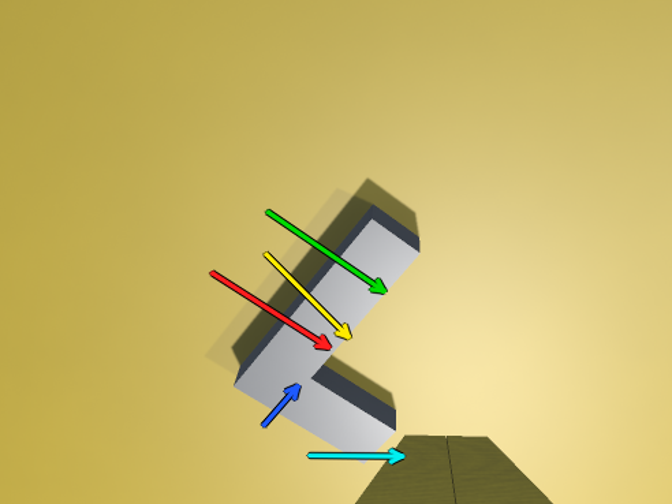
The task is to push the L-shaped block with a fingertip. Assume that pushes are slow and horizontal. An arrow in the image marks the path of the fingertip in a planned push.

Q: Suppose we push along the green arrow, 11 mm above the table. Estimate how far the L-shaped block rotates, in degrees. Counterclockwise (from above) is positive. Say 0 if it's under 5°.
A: -28
